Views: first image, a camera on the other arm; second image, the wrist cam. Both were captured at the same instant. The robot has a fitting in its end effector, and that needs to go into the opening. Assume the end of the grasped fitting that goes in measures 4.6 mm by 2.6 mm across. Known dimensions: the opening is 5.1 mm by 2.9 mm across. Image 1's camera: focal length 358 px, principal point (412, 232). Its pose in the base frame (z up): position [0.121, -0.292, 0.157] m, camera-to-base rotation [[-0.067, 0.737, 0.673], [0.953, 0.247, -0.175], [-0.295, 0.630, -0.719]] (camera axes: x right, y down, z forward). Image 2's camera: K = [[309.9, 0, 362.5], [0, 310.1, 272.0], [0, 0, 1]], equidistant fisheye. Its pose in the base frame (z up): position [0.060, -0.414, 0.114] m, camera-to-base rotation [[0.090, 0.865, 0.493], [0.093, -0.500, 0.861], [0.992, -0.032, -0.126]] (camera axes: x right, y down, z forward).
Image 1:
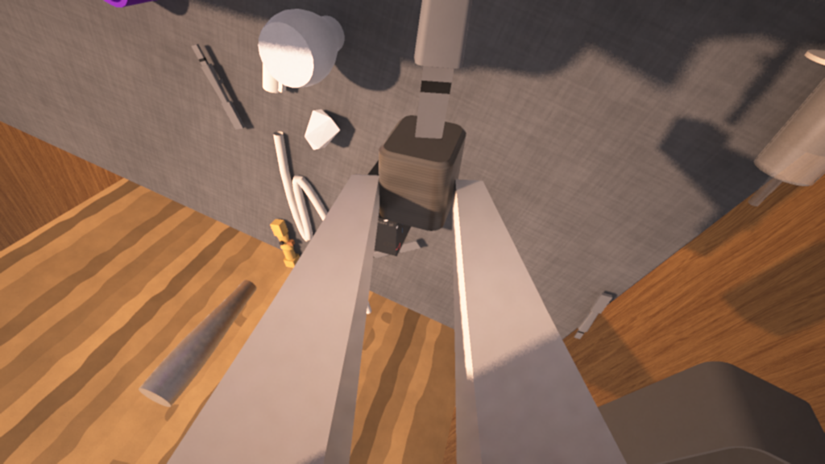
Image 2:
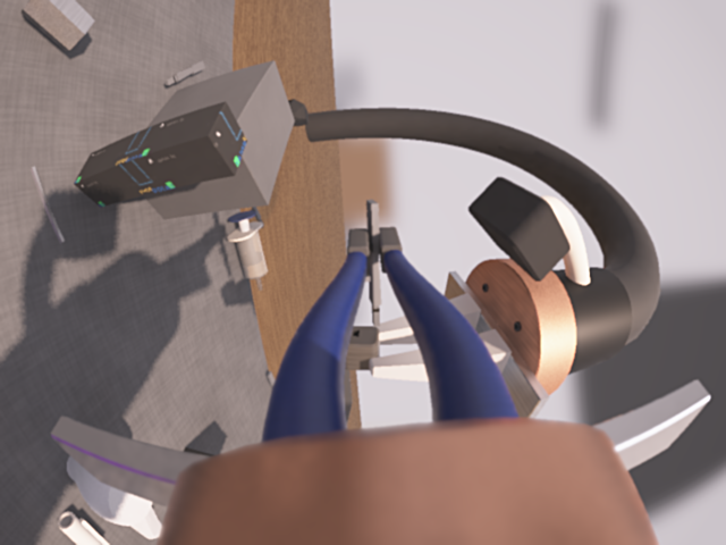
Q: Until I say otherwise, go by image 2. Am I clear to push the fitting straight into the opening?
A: Not yet. Swing the fitting's back end 3 degrees closer to the camera, pivoting on its tip. Turn it 21 degrees clockwise, as seen from its back end. Move the fitting 9.3 mm left. Then slide it straight in.
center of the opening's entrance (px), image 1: (431, 133)
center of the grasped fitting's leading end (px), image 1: (427, 134)
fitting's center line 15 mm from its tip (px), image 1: (441, 41)
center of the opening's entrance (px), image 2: (356, 333)
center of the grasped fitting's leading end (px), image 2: (375, 323)
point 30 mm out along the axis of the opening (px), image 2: (351, 278)
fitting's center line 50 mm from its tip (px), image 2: (372, 217)
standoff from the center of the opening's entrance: 4.8 mm
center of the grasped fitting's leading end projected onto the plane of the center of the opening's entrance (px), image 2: (376, 331)
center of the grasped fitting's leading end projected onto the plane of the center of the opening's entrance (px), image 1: (425, 158)
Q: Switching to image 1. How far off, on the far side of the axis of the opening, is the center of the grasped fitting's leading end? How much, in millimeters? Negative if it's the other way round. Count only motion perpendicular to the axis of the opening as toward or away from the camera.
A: -9.3
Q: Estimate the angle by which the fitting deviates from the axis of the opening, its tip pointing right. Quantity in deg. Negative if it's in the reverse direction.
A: -2
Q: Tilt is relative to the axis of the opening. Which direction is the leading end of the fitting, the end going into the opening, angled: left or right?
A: left
